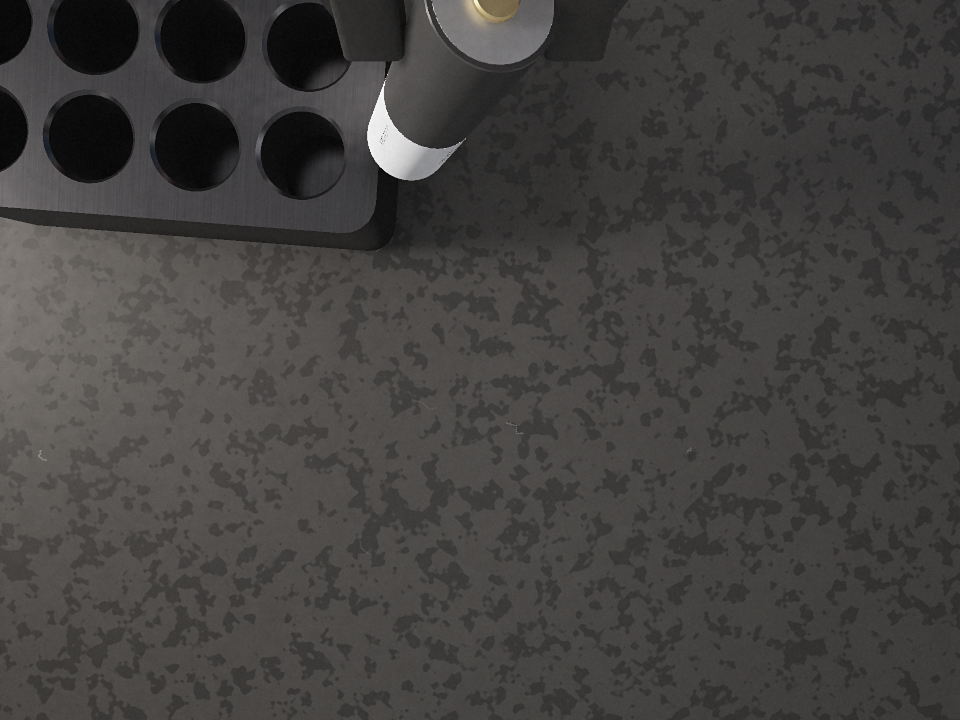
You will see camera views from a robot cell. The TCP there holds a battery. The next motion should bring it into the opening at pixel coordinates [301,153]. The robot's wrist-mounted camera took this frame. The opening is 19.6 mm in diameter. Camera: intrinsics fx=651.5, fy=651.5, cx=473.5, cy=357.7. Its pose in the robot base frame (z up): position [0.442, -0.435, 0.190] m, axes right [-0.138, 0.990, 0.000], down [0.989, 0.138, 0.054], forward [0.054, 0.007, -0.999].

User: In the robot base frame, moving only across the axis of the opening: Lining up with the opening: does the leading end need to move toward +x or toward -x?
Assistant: +x

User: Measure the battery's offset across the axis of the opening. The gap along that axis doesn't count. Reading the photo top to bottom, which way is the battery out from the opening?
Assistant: Toward the top

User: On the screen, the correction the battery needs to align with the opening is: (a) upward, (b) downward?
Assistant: (b) downward

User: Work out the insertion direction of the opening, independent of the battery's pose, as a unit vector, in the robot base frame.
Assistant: [0.00, 0.00, -1.00]

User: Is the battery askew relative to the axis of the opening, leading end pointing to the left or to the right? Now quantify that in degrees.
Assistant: 15 degrees left

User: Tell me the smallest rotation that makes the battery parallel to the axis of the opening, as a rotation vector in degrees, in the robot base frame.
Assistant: [15, 2, 0]
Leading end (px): (408, 139)
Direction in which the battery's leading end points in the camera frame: [-0.27, -0.05, 0.96]
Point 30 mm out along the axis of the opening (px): (258, 111)
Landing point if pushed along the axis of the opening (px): (410, 145)
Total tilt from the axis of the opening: 15 degrees
